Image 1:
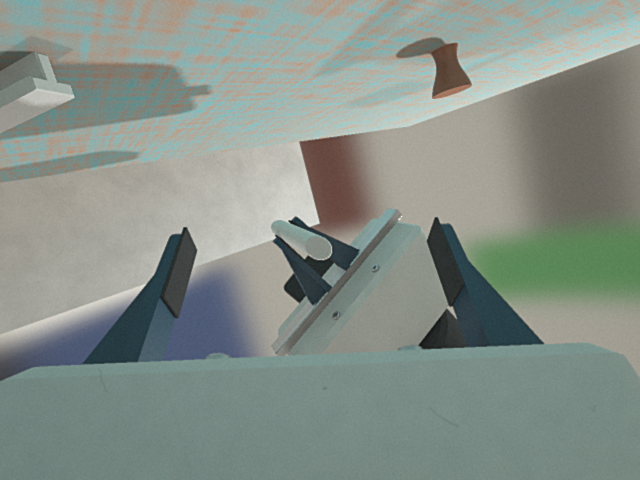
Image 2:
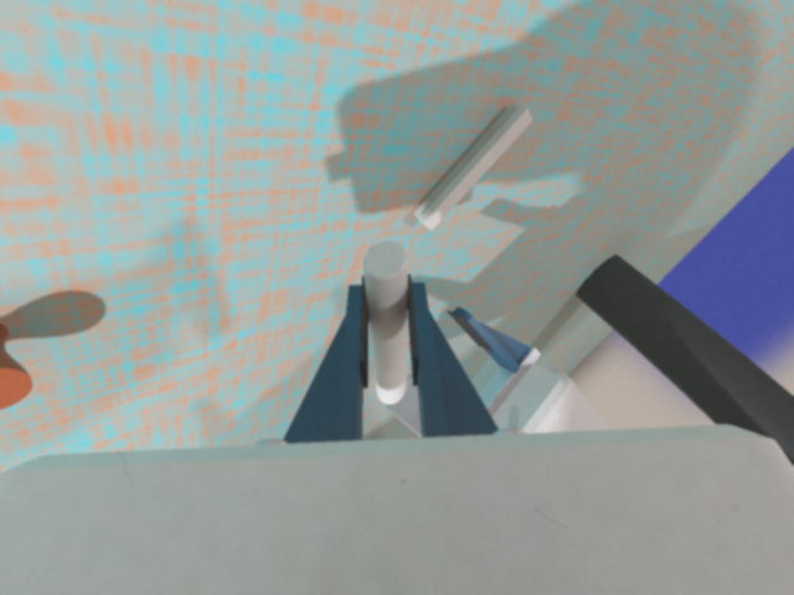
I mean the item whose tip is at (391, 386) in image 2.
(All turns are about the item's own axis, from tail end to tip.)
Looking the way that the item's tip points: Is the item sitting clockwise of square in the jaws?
Yes
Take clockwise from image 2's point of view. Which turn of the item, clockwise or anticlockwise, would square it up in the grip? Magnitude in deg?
15° anticlockwise
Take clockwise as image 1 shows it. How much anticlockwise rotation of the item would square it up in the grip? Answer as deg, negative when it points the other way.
-15
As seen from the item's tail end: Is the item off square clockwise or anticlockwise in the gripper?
Clockwise
